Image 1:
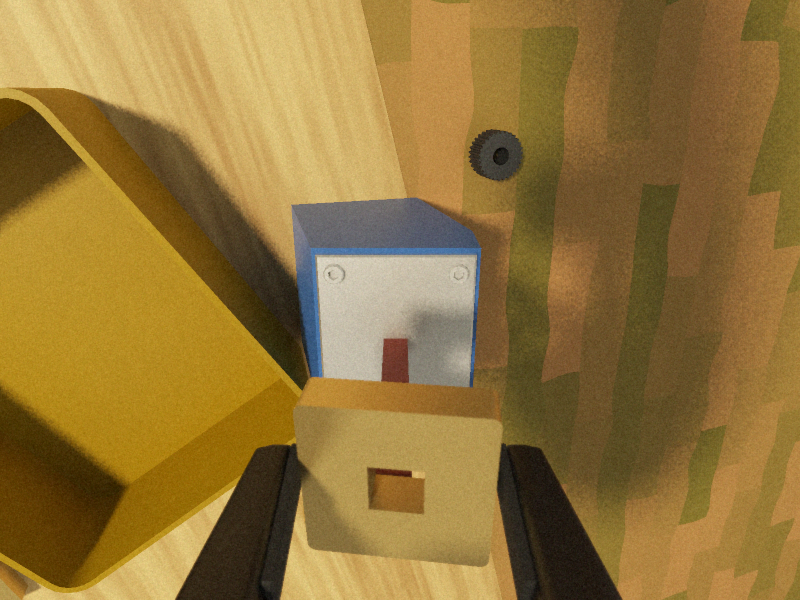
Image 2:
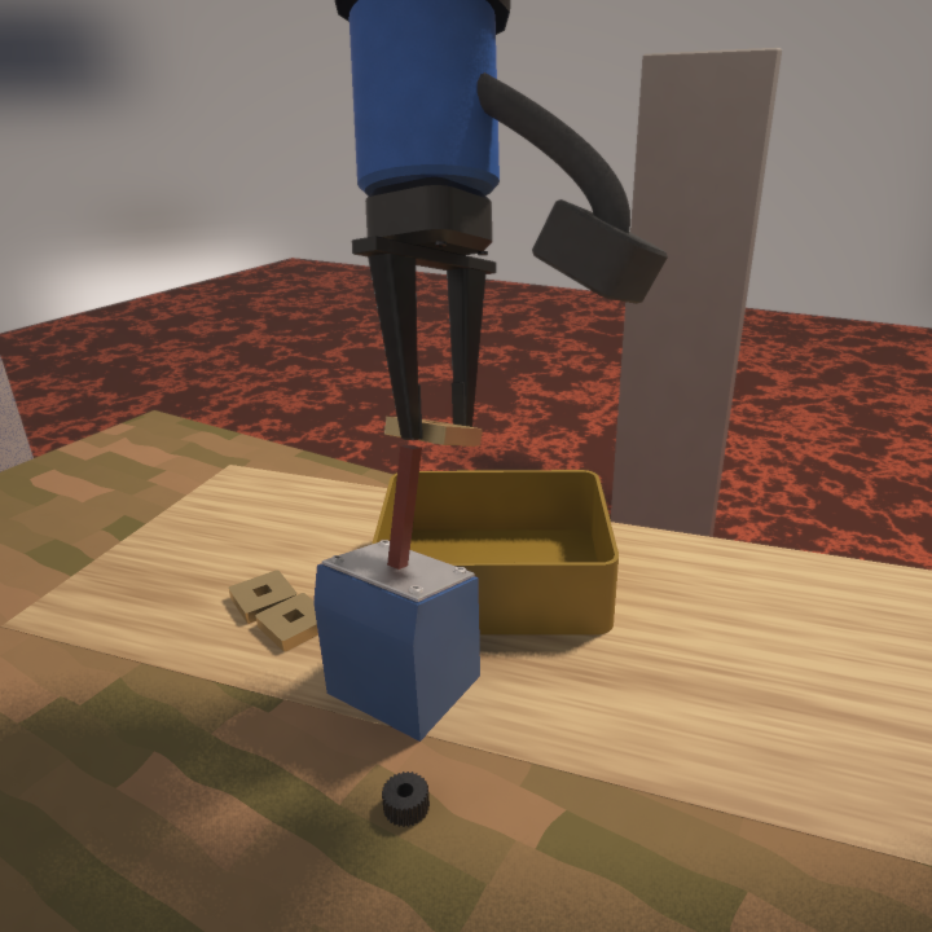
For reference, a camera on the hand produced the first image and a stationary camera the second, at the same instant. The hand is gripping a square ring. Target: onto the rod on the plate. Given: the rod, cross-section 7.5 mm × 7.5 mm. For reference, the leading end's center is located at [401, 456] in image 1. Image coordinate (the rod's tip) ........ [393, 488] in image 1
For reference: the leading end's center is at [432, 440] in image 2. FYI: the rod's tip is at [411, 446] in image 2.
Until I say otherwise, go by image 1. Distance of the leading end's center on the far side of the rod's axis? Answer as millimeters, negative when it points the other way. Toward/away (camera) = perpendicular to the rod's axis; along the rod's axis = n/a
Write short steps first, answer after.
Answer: Image 1: leading end at [401, 456], rod at [393, 488]
Image 2: leading end at [432, 440], rod at [411, 446]
Let g be the gap along the axis, d the offset away from image 1's camera, and s the offset to the right in image 1
s ≈ 1.5 mm
In image 1 it looks -5.5 mm out along the axis: 0.68 g + 0.74 d - 0.01 s = -5.5
In image 2 it looks 4.3 mm out along the axis: 0.98 g + 0.12 d - 0.17 s = 4.3
Solving: g = 6.3 mm, d = -13.2 mm
Answer: -13.2
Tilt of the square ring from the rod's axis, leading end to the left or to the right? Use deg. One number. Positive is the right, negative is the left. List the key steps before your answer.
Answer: Leading end at [401, 456]
10 mm back along its center line: [394, 498]
If it were straight, that would be at [401, 496]
The difference has a component of 6.9 px to the left
At about 5.91 px/mm, that's 6.9 / 5.91 = 1.2 mm
Its tail end leans asin(1.2 / 10) = 7° that way, so its leading end points to the right
Answer: +7
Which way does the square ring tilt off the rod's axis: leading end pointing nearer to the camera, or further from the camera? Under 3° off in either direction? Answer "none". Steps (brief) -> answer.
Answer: If it were straight, the square ring would be seen about 39° from end-on
It's seen about 43° from end-on
Its tail end leans 43 - 39 = 4° further from the camera, so its leading end points nearer to the camera
Answer: nearer
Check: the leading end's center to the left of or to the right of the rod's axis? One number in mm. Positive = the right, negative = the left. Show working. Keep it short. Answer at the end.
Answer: Leading end at [401, 456], rod at [393, 488]
Gap along the axis ≈ 6.3 mm
Pushed straight on, it lands at [401, 435]
Its miss has a component of 7.1 px to the right
Scale that way ≈ 4.93 px/mm
Offset = 7.1 / 4.93 = 1.4 mm
Answer: +1.4
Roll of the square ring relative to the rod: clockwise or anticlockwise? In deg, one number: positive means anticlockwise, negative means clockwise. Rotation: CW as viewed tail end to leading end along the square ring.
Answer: 0
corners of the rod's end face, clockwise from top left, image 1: [375, 473], [412, 473], [411, 502], [376, 502]
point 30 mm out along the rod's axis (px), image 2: [418, 385]
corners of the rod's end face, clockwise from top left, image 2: [400, 445], [409, 444], [422, 447], [412, 449]
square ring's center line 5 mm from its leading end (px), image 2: [434, 429]
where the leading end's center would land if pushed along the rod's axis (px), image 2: [431, 453]
